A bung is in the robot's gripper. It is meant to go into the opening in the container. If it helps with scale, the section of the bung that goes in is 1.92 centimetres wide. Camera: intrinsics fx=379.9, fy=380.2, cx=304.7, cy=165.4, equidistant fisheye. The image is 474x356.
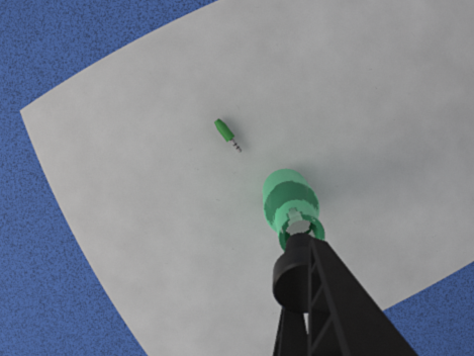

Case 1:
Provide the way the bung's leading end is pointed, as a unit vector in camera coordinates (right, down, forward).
[-0.05, -0.30, 0.95]
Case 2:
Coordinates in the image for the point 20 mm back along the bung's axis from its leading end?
(302, 267)
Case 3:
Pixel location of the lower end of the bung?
(300, 245)
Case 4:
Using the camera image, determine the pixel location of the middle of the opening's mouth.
(302, 237)
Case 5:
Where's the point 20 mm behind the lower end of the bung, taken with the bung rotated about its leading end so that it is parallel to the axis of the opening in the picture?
(305, 260)
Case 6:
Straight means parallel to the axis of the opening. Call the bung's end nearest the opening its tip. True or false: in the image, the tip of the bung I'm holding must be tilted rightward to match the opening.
False
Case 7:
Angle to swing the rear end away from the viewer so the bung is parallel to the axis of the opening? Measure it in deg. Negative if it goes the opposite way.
-8
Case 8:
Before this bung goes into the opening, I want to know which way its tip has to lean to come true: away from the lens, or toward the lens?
Away from the lens
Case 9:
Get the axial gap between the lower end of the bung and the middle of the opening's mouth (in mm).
25
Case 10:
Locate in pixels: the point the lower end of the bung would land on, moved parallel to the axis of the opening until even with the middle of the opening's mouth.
(296, 230)
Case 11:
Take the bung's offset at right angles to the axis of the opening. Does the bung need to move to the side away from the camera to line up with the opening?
Yes
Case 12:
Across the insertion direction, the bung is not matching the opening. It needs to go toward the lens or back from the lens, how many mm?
Back from the lens, 5 mm.
